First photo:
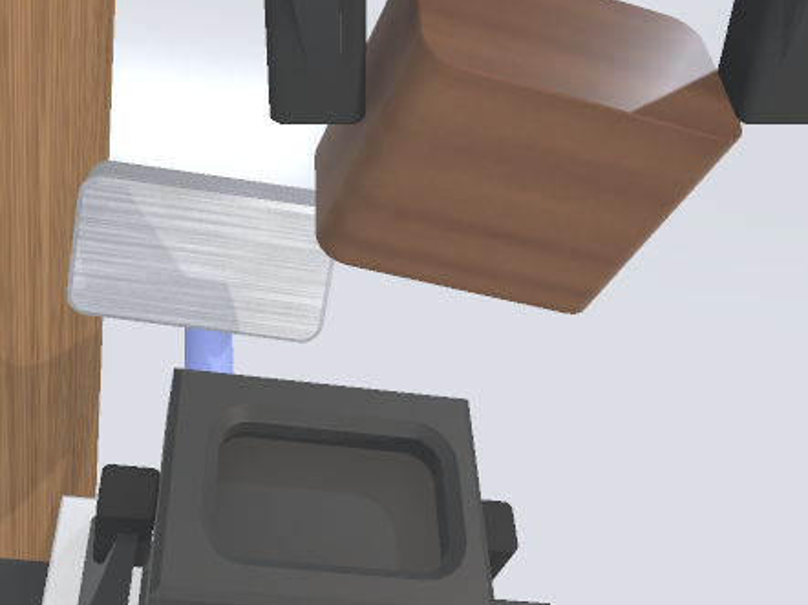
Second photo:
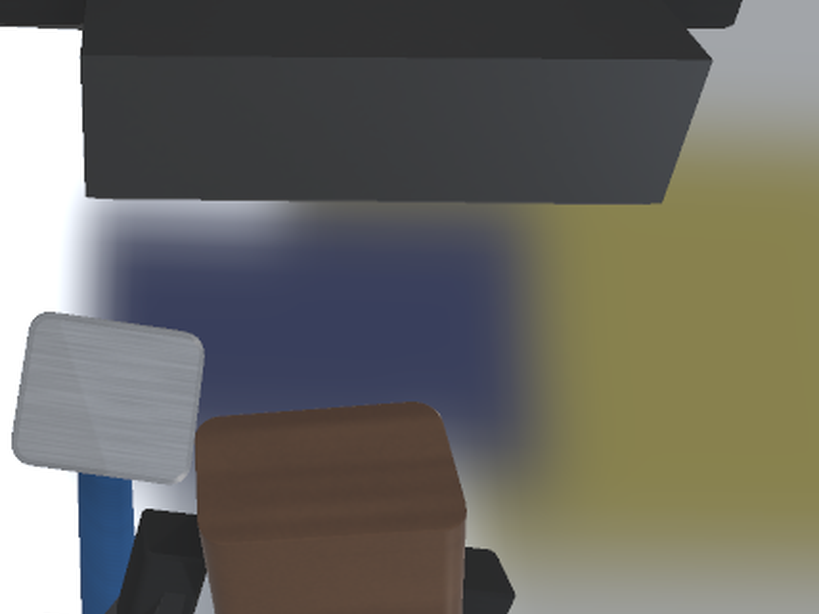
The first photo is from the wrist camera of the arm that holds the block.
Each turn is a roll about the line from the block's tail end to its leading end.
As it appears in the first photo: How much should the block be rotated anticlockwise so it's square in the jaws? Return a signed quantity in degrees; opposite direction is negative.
-2
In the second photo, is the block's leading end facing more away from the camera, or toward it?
toward
